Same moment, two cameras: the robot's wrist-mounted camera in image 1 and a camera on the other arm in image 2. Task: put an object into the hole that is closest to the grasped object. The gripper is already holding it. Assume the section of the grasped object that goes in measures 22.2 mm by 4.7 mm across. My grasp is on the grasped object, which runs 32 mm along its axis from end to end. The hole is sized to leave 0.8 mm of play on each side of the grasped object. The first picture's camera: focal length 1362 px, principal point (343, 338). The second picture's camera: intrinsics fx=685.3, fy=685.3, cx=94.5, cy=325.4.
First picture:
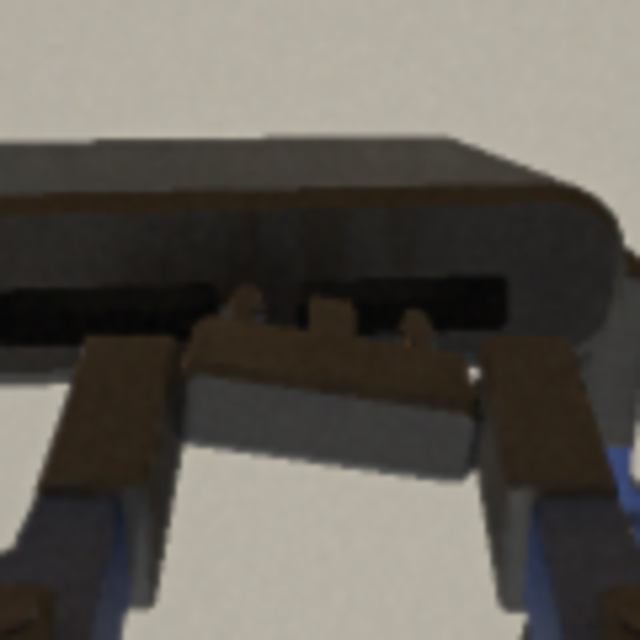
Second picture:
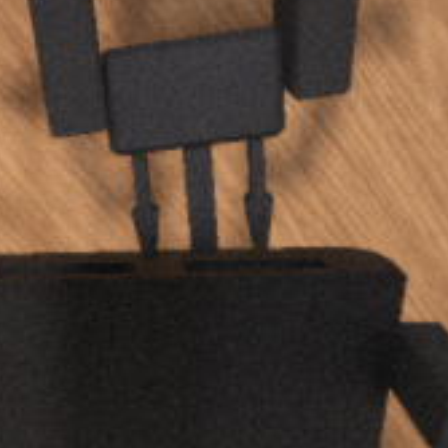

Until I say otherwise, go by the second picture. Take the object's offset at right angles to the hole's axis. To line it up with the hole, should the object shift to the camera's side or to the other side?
the other side
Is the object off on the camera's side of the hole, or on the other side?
the camera's side
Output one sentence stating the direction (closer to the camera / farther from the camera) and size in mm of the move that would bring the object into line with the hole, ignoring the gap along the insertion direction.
Move it 2.8 mm farther from the camera.
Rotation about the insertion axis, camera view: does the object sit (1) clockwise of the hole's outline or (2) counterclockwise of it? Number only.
1
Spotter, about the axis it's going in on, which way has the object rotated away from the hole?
Clockwise
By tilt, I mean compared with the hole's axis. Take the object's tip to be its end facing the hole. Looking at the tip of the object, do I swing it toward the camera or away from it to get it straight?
Toward
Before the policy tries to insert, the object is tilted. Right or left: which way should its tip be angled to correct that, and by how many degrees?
Left, 6.7 degrees
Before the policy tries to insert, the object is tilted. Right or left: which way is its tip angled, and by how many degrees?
Right, 6.7 degrees
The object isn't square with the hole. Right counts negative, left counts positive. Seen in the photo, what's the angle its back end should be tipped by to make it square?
-6.7°
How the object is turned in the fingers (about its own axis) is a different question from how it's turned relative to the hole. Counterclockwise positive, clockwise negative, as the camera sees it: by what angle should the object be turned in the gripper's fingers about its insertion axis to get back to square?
8.5°
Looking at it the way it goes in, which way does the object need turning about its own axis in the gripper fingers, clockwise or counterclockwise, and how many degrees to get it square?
8.5° counterclockwise
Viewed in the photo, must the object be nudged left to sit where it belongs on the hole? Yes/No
No
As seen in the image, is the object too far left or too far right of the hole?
Too far left
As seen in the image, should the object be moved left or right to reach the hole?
Right
